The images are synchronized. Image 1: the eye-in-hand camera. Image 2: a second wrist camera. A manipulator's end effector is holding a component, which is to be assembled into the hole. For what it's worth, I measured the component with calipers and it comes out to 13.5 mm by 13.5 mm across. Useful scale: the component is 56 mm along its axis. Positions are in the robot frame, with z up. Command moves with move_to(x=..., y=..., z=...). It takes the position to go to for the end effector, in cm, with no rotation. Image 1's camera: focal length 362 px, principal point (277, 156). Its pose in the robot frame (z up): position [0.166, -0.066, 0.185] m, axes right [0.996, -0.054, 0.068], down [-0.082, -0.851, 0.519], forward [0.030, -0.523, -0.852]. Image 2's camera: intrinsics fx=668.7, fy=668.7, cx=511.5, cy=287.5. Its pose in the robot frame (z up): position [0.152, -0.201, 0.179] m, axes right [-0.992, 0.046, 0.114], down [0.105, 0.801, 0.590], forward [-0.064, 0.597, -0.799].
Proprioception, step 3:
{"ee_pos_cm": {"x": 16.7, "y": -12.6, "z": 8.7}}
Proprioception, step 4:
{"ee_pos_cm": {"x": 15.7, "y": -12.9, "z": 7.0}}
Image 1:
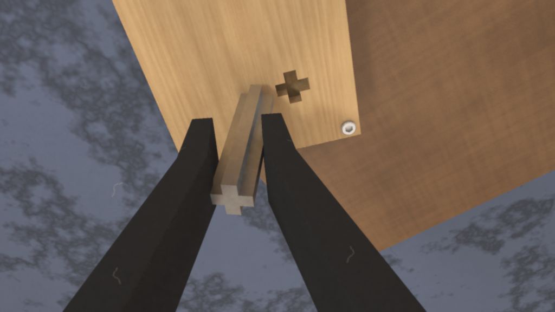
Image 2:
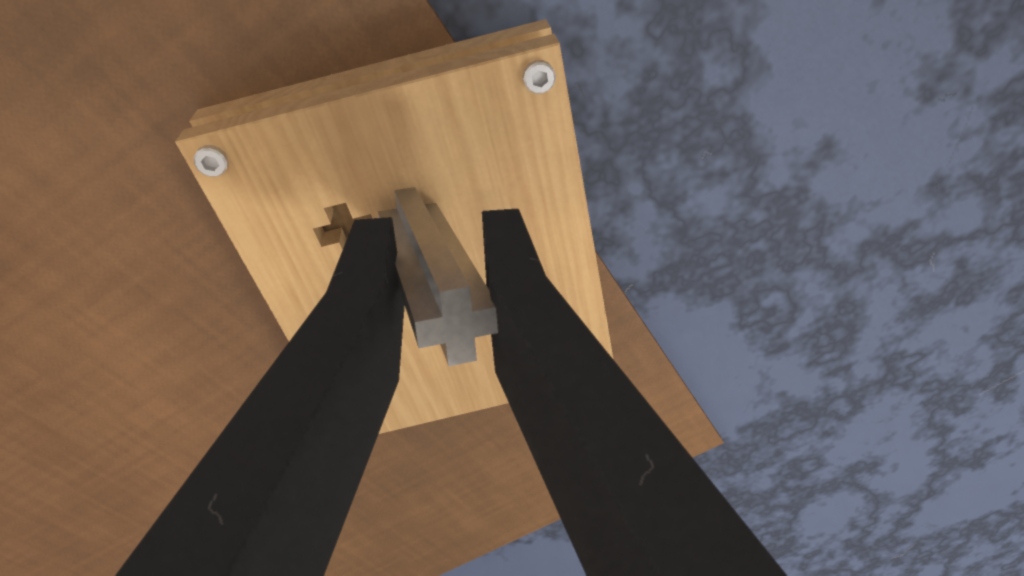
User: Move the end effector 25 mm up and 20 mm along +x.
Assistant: move_to(x=17.7, y=-12.9, z=9.5)

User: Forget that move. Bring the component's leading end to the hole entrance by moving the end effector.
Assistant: move_to(x=17.2, y=-12.6, z=6.8)
